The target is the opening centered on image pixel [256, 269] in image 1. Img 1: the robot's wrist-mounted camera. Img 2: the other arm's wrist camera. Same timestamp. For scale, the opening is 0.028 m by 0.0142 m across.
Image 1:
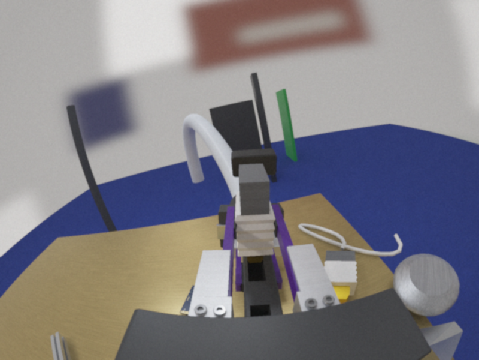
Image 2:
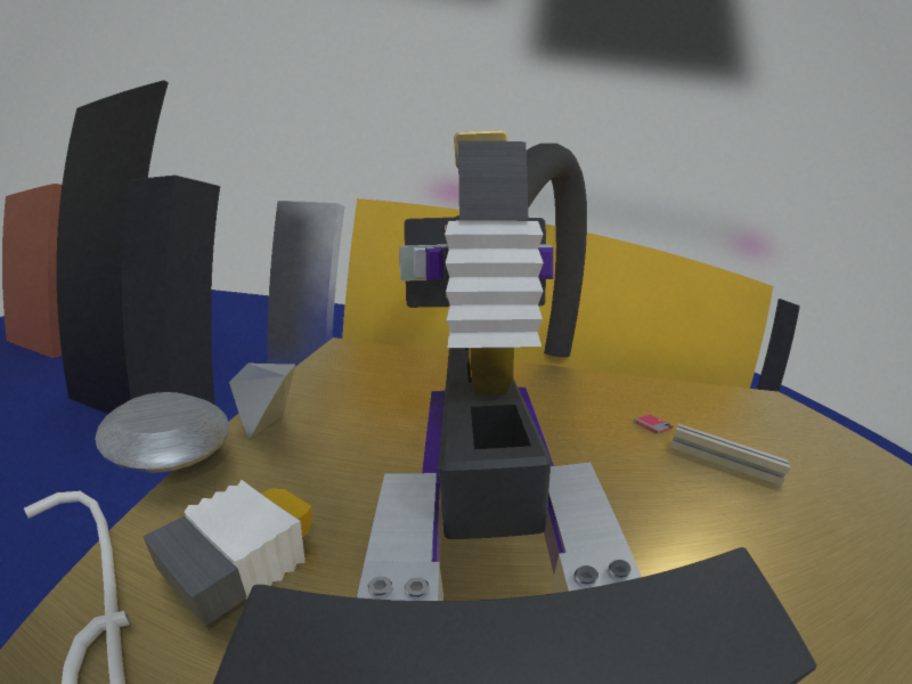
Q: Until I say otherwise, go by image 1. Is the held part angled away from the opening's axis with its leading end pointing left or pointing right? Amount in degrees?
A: Right, 1.6°

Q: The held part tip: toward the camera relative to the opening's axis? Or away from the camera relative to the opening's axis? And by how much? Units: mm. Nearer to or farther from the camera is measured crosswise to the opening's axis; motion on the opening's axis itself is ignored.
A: Away, 18 mm

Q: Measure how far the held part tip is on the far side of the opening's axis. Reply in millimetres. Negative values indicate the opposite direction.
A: 18

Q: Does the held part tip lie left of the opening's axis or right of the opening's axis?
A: Left

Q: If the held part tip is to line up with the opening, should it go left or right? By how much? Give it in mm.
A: Right, 2 mm

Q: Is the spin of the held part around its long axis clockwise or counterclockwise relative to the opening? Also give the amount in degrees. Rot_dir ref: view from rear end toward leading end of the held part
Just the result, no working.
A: Clockwise, 0.5°

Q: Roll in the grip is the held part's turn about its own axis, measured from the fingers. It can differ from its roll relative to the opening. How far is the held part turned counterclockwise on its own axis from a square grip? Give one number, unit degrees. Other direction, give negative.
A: 0.0

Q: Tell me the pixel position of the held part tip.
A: (254, 255)

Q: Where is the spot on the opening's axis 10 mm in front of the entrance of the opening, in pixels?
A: (256, 260)

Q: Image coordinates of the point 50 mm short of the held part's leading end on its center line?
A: (253, 208)

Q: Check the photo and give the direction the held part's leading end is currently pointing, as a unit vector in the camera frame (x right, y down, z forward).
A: [0.05, 0.94, 0.34]

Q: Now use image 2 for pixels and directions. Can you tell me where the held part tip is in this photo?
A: (489, 384)

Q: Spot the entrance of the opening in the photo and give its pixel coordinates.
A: (484, 371)

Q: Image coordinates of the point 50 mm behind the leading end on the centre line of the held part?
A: (488, 244)

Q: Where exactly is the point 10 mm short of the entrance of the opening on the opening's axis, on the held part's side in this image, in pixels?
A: (484, 347)

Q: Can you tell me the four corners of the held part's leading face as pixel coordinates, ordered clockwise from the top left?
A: (474, 376), (500, 375), (506, 394), (476, 394)

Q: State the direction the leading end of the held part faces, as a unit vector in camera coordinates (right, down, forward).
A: [0.02, 0.98, 0.21]

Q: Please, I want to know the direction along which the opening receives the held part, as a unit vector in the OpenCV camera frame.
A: [0.04, 0.98, 0.21]

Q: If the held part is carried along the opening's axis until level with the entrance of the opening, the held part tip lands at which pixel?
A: (489, 385)

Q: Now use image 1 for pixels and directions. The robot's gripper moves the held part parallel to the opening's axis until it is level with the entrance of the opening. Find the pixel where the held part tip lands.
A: (254, 255)
